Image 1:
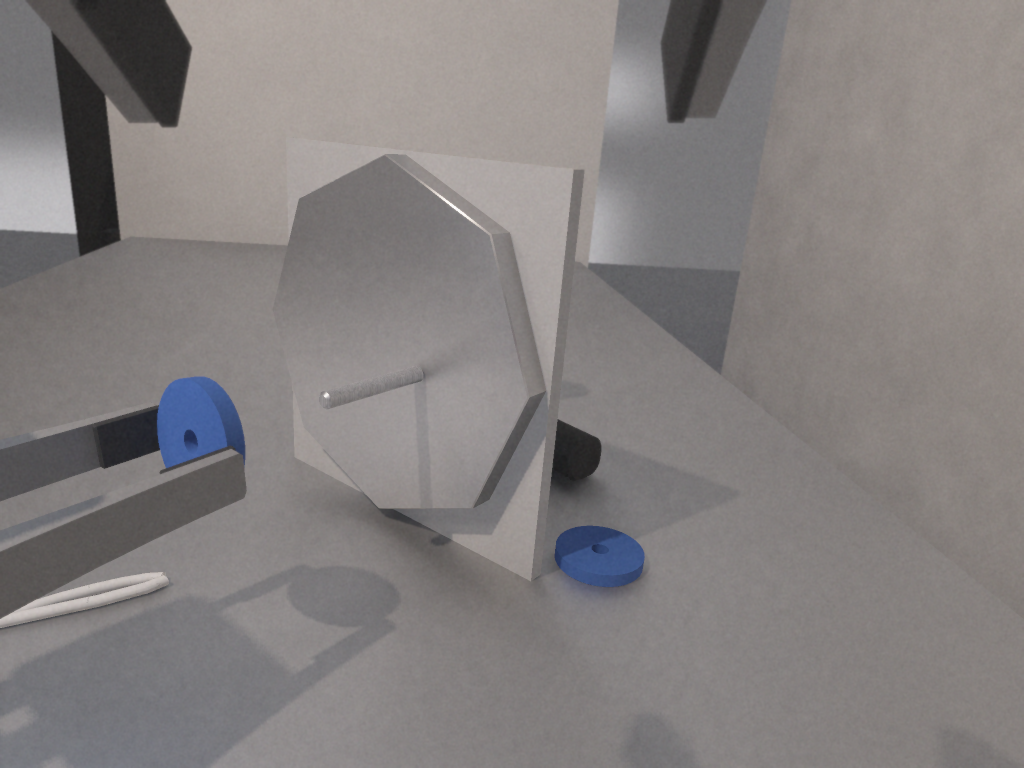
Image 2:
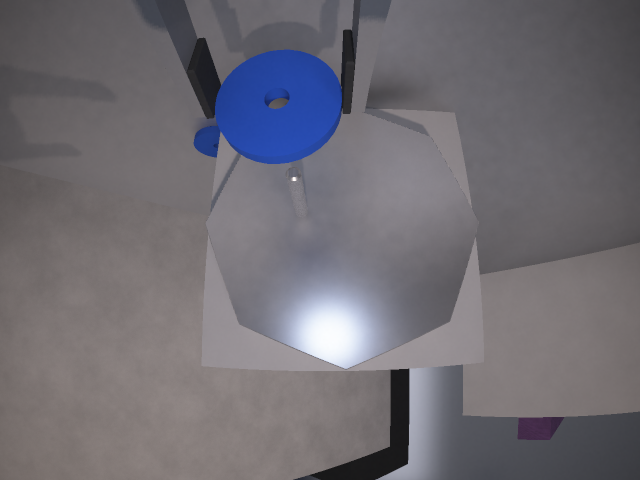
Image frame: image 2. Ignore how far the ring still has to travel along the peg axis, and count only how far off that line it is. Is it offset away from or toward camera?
Away
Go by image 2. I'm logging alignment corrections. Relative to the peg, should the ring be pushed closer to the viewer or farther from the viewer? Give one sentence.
It should be pushed closer to the viewer.
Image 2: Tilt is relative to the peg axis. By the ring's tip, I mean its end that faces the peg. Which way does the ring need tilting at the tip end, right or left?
Left
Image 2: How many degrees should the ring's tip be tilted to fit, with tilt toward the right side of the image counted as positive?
-3°
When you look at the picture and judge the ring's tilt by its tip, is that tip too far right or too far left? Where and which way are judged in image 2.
The tip is too far right.
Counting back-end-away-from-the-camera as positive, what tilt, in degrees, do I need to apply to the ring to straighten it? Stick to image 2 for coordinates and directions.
5 degrees
